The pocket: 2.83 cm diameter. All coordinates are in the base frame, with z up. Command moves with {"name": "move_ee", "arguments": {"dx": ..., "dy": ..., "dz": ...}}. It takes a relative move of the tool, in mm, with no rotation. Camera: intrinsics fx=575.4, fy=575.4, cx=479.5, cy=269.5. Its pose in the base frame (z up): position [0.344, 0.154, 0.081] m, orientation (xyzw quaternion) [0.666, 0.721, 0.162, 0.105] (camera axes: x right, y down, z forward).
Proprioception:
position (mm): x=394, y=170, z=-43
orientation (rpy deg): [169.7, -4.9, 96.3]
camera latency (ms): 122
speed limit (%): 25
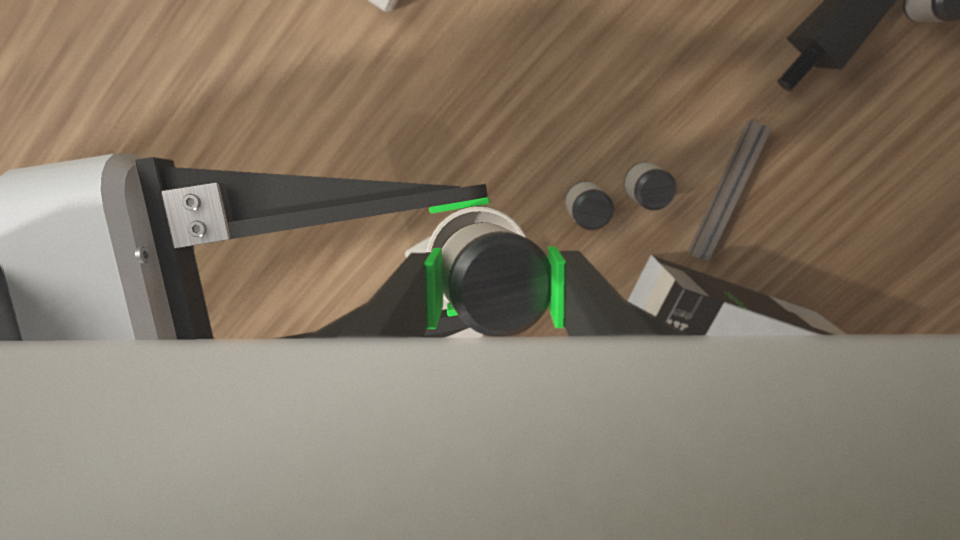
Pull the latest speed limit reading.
25%
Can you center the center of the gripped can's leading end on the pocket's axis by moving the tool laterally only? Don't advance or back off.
{"name": "move_ee", "arguments": {"dx": 1, "dy": 0, "dz": 0}}
